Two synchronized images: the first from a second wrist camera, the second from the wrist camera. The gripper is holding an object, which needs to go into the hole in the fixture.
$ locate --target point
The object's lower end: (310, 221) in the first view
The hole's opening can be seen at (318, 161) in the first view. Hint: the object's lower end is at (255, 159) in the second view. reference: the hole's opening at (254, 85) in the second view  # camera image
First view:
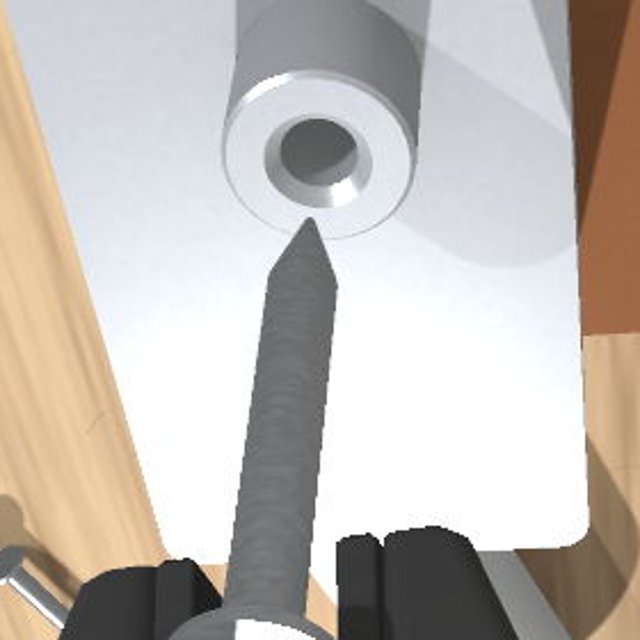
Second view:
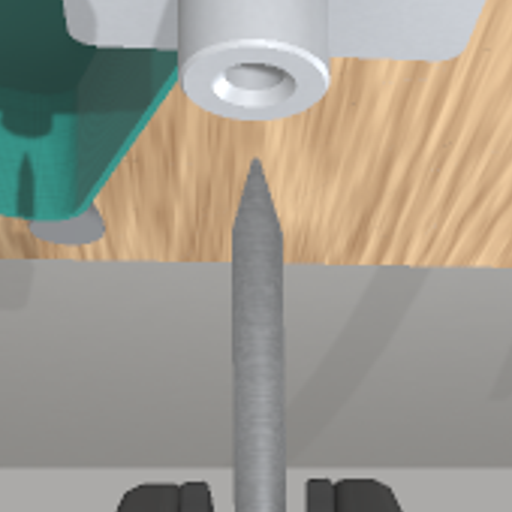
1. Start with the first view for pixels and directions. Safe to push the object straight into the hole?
Yes. It's lined up and straight, so slide it straight in.
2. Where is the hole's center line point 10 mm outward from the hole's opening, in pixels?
(306, 252)
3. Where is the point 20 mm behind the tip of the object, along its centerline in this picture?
(285, 426)
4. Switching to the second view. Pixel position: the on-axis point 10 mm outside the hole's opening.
(256, 194)
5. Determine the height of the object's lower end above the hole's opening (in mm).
6.8
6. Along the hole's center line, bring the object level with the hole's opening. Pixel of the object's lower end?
(254, 86)
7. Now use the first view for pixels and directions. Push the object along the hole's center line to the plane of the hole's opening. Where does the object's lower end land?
(317, 161)
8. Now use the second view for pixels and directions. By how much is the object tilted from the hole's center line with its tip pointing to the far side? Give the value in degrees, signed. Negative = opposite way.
0
